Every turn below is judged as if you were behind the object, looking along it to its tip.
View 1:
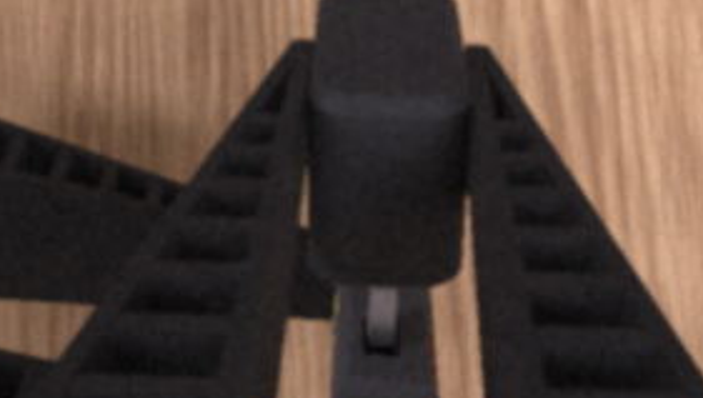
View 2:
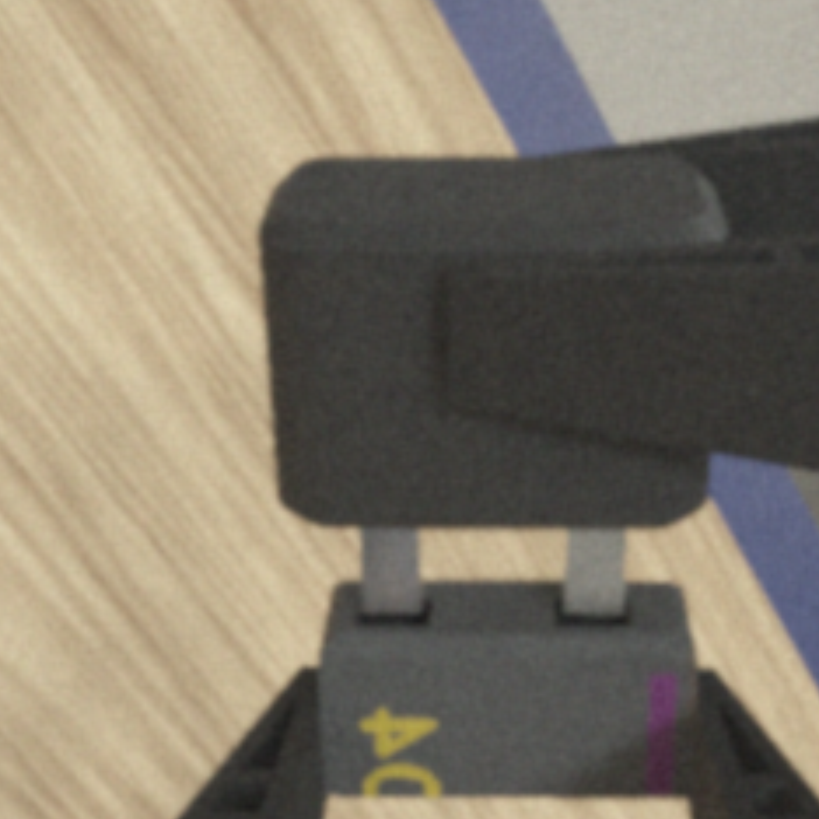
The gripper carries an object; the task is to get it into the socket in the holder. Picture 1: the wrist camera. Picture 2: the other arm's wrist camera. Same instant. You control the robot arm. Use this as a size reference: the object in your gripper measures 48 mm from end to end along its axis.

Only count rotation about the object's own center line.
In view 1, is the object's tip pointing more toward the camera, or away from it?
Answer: away

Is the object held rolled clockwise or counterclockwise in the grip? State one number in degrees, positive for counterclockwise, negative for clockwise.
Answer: +1.8

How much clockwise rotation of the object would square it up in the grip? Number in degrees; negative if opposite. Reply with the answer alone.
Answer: +1.8

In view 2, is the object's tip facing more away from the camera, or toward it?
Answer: away
